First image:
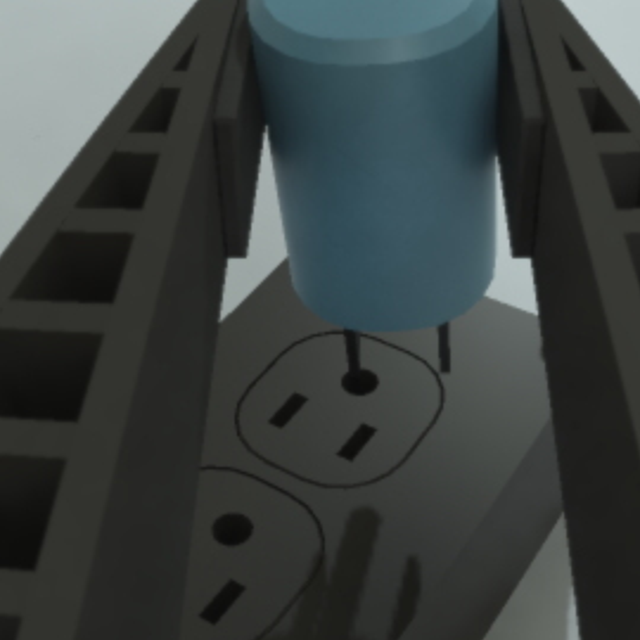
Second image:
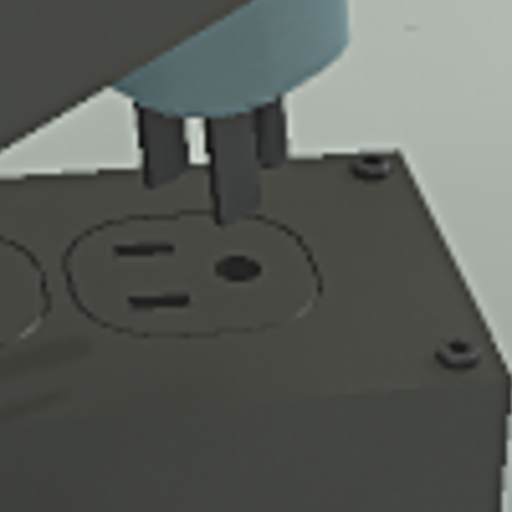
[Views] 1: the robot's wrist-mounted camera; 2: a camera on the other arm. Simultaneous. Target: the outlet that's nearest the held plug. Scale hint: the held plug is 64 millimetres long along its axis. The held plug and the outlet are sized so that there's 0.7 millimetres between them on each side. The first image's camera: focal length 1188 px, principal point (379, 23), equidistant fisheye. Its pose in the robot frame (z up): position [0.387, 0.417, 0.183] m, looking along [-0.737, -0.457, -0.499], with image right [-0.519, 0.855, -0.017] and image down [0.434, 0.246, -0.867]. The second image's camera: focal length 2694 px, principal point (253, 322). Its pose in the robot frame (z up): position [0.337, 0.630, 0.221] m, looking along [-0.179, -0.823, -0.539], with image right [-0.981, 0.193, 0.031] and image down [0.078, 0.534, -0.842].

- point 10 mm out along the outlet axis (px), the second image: (193, 204)
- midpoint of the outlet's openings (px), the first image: (340, 405)
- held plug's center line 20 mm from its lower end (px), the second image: (219, 35)
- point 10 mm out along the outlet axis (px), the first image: (337, 361)

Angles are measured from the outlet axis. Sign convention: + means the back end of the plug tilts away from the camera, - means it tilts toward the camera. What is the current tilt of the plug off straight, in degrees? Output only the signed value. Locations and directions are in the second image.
-3
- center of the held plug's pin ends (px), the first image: (399, 331)
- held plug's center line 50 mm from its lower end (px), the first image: (378, 65)
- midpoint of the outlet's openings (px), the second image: (191, 272)
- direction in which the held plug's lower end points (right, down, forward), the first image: [0.06, 0.80, 0.60]
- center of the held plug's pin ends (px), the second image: (234, 180)

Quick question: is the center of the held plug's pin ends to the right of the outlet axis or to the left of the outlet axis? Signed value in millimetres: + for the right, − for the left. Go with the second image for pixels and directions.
+5

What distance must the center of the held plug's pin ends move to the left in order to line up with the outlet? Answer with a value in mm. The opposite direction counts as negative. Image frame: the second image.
+5
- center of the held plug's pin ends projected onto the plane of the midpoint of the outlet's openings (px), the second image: (230, 307)
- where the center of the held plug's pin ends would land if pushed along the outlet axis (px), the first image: (399, 413)

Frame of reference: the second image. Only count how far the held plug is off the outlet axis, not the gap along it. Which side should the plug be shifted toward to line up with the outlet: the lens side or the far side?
the far side

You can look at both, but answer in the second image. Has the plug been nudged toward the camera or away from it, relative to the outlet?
Toward it

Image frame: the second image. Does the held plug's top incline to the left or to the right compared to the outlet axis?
left
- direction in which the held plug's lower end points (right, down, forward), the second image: [0.09, 0.81, 0.58]

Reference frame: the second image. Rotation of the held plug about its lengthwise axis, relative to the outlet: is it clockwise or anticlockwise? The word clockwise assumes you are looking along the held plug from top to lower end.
anticlockwise

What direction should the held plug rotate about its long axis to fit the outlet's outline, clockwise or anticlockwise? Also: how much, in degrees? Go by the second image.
clockwise, 31°
